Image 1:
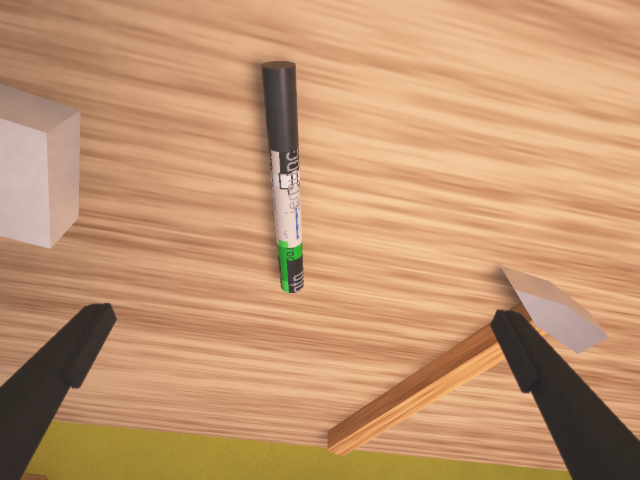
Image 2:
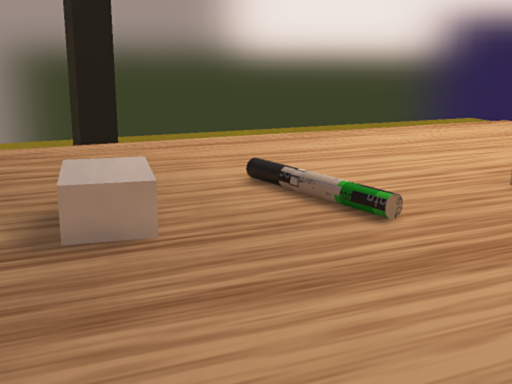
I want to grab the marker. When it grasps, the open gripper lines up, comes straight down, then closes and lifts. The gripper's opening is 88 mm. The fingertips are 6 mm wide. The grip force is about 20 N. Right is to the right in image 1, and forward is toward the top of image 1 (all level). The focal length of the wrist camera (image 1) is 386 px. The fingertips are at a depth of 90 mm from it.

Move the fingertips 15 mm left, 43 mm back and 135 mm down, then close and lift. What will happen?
It's held firmly, and lifts cleanly.
